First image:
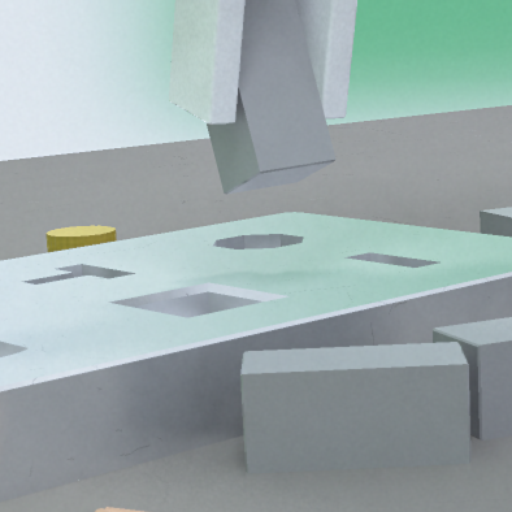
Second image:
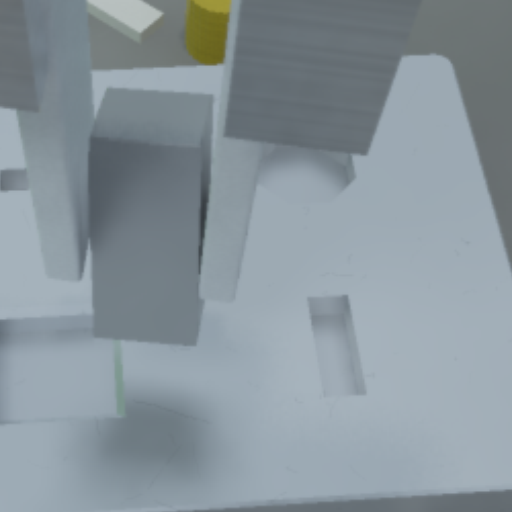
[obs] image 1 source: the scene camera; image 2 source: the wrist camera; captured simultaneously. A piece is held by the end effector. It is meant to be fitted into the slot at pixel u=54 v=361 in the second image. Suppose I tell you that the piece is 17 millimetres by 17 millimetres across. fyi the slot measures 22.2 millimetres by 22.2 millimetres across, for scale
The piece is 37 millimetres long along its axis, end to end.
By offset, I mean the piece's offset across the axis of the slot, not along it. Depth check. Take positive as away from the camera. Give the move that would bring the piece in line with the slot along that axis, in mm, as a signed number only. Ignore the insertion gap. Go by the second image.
+5.4
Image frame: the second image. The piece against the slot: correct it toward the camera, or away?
away
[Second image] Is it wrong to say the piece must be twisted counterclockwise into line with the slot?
No
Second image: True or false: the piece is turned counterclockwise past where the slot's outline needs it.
False
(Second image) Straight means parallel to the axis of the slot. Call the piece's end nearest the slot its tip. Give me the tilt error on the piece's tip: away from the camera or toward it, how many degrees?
Toward the camera, 20°
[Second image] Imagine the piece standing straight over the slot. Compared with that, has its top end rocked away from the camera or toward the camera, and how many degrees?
Away from the camera, 20 degrees.
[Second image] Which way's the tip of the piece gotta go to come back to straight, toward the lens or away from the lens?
Away
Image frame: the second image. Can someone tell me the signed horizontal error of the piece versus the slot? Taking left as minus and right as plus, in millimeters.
+17.9 mm
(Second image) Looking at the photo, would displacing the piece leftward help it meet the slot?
Yes
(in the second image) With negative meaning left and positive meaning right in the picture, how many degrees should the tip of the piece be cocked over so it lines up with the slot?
2°
